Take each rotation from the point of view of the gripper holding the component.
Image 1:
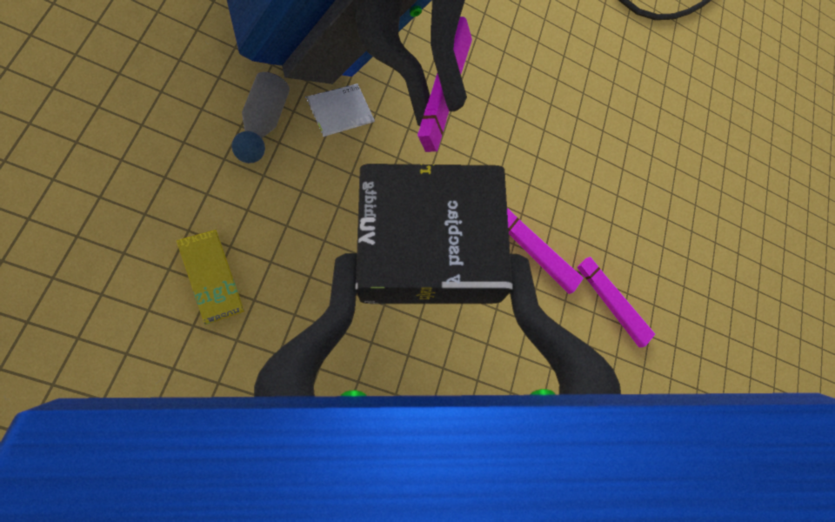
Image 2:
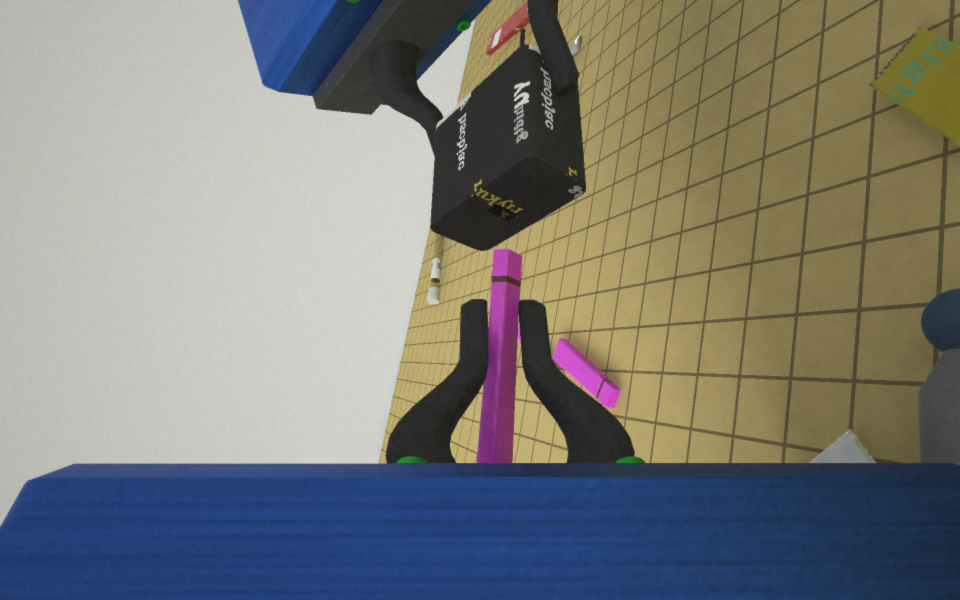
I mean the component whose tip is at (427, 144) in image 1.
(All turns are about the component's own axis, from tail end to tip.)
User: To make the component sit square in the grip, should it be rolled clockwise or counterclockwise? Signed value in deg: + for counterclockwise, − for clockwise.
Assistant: -30.7

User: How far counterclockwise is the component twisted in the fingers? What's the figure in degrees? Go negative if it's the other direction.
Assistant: 30.7
